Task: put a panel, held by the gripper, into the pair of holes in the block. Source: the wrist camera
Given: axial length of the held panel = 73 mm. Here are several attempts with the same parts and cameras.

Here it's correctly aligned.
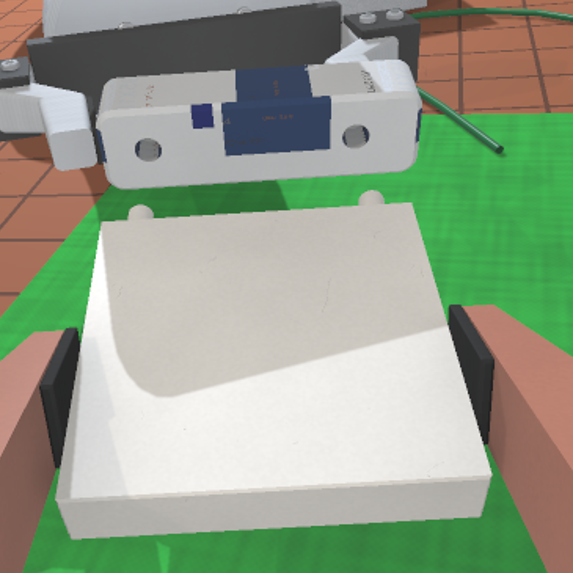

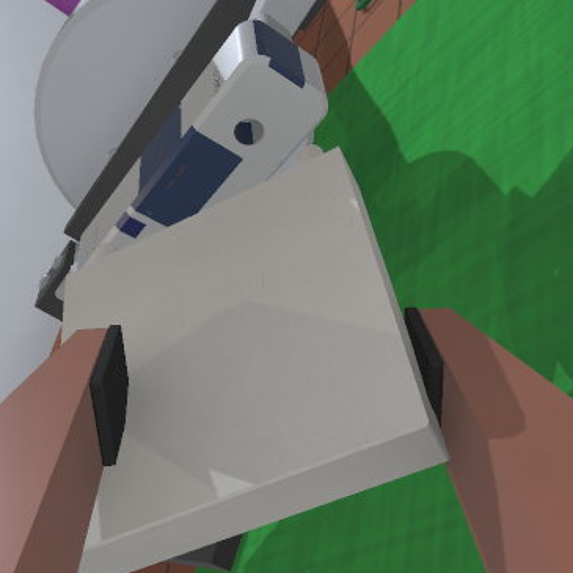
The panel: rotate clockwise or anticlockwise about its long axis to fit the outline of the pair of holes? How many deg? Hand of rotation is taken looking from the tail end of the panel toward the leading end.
27° anticlockwise
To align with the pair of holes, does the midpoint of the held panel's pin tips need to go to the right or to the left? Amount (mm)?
4.3 mm left
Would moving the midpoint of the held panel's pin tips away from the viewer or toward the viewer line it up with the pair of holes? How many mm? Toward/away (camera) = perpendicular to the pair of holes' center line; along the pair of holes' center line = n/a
7.7 mm away
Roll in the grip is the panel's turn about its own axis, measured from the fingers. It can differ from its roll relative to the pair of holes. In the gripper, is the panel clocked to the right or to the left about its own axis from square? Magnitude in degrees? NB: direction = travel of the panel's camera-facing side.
23° left
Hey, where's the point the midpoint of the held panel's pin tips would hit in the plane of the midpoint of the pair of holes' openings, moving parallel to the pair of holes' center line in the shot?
(204, 180)
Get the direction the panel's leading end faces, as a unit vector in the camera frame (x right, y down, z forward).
[-0.10, -0.71, 0.69]

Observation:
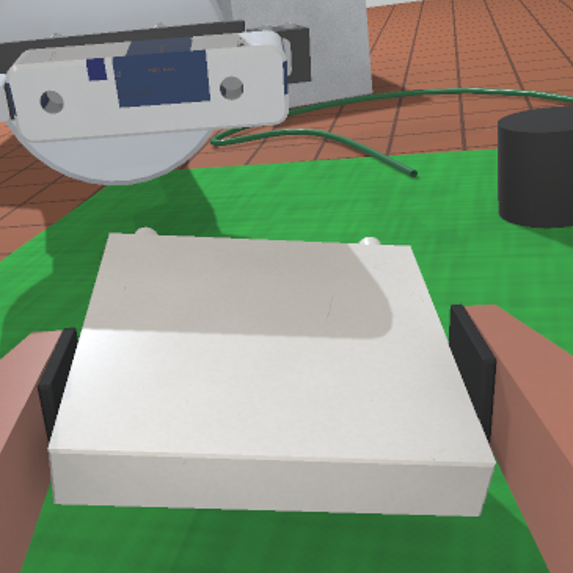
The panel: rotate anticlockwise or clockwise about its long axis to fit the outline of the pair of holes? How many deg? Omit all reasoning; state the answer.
7° anticlockwise
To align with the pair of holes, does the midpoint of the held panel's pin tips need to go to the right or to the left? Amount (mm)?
30.9 mm left
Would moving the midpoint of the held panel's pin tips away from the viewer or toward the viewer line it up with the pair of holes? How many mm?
9.7 mm toward
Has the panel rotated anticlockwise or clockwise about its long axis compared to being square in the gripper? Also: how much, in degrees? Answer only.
7° clockwise
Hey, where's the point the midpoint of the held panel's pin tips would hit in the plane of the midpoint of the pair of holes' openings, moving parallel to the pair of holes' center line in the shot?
(252, 145)
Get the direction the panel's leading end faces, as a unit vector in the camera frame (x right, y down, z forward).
[-0.01, -0.55, 0.84]

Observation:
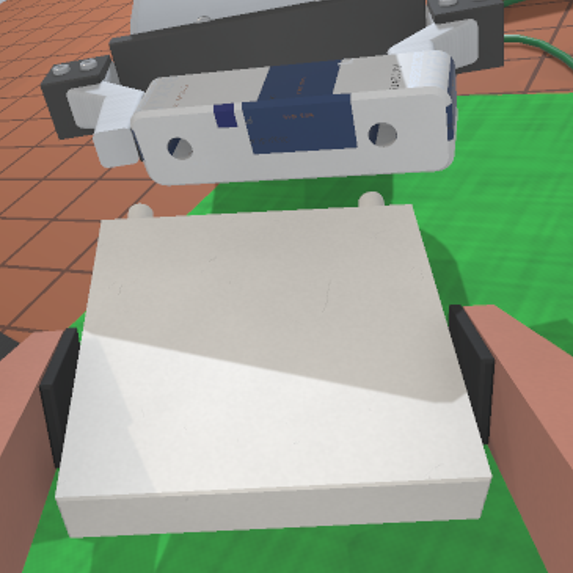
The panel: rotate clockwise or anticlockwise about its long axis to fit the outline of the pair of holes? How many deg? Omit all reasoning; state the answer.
10° anticlockwise
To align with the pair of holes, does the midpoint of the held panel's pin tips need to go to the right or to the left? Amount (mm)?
0.0 mm
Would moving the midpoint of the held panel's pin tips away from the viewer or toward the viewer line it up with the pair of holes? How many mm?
0.0 mm
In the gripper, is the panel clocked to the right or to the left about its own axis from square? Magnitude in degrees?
1° right
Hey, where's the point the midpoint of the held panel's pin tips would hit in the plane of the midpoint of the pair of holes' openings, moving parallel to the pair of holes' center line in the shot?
(277, 142)
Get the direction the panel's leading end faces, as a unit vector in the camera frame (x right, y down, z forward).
[-0.03, -0.70, 0.72]

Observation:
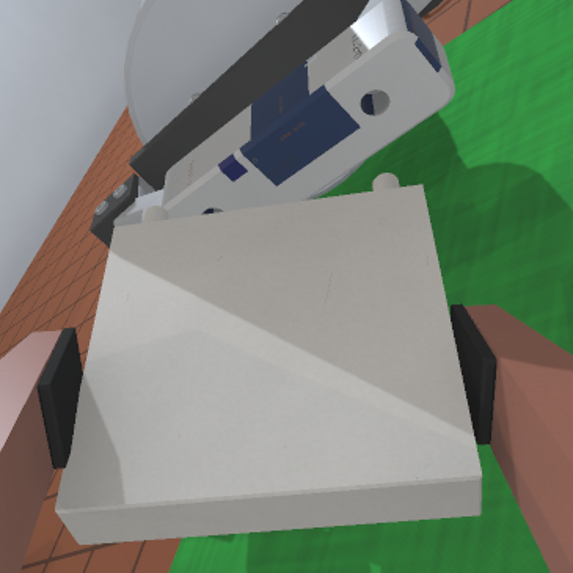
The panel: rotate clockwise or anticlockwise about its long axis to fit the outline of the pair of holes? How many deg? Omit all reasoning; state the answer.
31° anticlockwise
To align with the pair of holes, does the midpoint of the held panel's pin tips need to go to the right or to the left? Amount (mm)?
4.5 mm right
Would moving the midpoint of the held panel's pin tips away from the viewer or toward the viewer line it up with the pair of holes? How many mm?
5.8 mm away
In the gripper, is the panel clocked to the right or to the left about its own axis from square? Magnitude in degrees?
8° left
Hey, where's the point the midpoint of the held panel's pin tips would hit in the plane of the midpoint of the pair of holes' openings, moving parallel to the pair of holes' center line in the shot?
(269, 142)
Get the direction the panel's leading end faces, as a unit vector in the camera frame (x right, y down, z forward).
[0.02, -0.73, 0.68]

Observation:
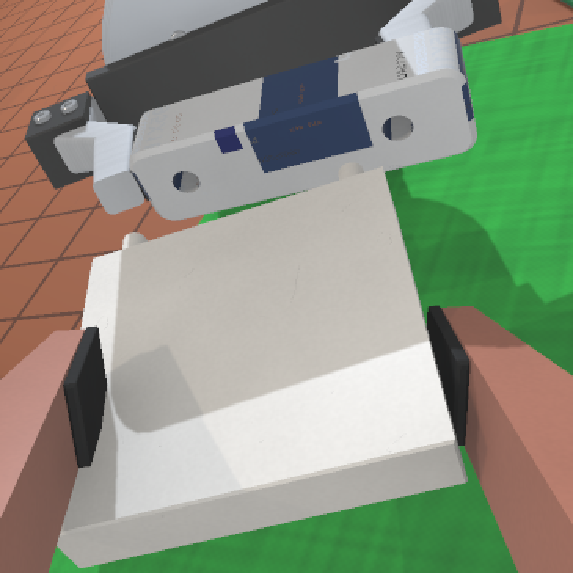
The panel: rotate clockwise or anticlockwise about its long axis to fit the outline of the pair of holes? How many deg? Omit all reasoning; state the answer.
1° anticlockwise
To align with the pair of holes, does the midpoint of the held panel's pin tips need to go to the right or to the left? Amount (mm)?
8.8 mm right
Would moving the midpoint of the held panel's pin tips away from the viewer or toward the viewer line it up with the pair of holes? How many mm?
4.2 mm toward
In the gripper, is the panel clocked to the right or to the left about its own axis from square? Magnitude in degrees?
17° left
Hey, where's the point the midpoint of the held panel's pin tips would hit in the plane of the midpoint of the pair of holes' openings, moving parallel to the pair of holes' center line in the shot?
(244, 167)
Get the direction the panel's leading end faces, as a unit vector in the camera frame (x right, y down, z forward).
[-0.03, -0.70, 0.72]

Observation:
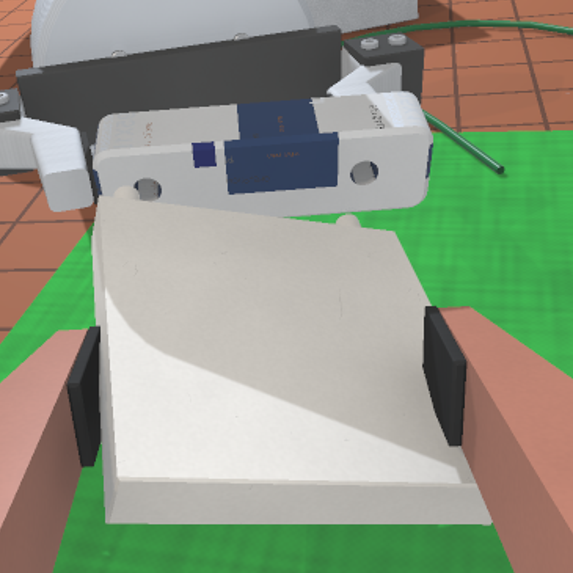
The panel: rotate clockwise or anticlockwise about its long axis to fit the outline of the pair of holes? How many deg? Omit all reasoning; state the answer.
18° anticlockwise
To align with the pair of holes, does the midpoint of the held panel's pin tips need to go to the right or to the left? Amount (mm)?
3.7 mm right
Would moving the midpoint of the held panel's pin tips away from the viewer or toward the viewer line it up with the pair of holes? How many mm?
1.5 mm away
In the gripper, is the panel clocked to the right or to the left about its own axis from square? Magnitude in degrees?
18° right
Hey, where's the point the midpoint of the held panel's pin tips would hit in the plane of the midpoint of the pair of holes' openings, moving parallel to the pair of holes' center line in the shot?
(238, 177)
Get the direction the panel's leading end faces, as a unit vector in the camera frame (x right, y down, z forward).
[-0.17, -0.68, 0.72]

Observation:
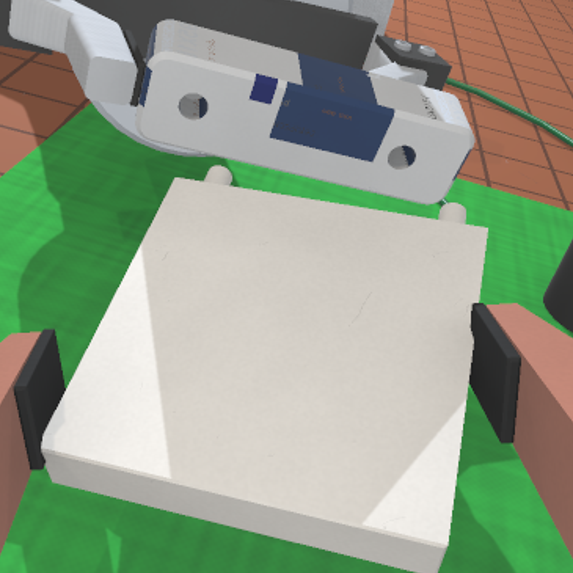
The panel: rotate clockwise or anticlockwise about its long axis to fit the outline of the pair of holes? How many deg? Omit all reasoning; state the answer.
17° clockwise
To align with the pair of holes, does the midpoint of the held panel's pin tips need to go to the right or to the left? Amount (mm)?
4.9 mm left
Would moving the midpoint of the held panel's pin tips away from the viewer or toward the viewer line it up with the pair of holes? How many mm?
3.3 mm toward
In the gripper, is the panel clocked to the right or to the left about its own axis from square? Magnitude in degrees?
2° right
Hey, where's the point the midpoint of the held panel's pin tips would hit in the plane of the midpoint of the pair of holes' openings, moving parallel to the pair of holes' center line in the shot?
(324, 141)
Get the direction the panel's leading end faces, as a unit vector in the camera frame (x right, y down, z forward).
[0.27, -0.74, 0.61]
